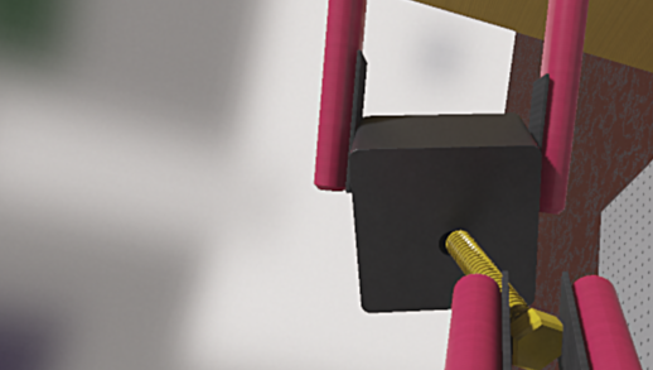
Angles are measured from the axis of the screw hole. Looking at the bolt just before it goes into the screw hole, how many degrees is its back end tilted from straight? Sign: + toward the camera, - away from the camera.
-3°

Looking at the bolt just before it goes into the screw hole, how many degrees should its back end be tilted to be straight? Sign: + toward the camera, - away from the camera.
+3°

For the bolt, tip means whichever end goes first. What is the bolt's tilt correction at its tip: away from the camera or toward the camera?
The tip needs 3° away from the camera.

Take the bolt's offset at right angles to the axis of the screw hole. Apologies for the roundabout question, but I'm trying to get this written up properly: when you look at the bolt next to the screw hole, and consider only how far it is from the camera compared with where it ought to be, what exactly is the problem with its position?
It's too close to the camera

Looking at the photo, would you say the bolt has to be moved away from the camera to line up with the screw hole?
Yes

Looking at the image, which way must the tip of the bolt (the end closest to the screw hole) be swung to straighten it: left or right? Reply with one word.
right

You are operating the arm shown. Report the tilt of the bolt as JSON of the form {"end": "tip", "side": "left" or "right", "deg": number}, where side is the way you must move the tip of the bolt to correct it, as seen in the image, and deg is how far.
{"end": "tip", "side": "right", "deg": 15}

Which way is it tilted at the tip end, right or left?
left

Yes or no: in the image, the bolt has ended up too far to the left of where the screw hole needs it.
No

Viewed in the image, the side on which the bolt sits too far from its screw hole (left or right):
Right
